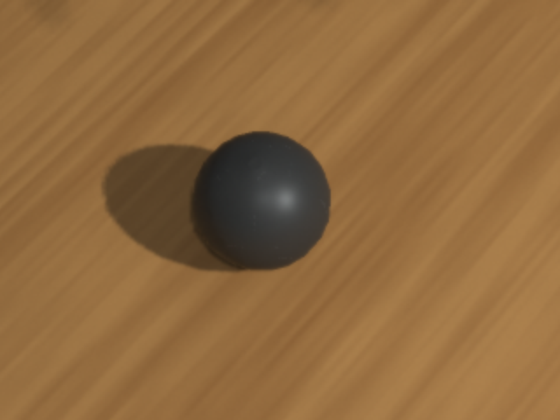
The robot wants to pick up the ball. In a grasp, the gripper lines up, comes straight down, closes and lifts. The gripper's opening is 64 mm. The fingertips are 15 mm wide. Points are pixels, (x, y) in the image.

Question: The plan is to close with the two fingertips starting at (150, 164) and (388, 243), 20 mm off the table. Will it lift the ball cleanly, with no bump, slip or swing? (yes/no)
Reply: yes
